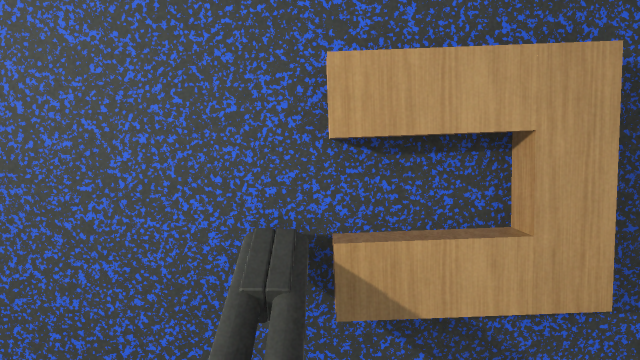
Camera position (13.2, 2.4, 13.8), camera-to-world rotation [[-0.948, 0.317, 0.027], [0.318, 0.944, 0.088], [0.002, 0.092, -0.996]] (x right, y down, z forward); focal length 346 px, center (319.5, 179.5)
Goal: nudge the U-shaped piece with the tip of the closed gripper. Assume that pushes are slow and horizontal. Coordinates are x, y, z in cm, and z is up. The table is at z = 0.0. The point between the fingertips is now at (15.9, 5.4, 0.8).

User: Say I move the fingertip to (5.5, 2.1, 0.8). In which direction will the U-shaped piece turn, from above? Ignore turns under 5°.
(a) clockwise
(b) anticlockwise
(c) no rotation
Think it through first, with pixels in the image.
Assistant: The push goes from (276, 244) to (514, 72).
In the image, it goes mostly right.
The center of mass is at (480, 183).
The push's line passes above the center of mass.
Pushing right, above the center of mass, turns it clockwise.
Answer: a
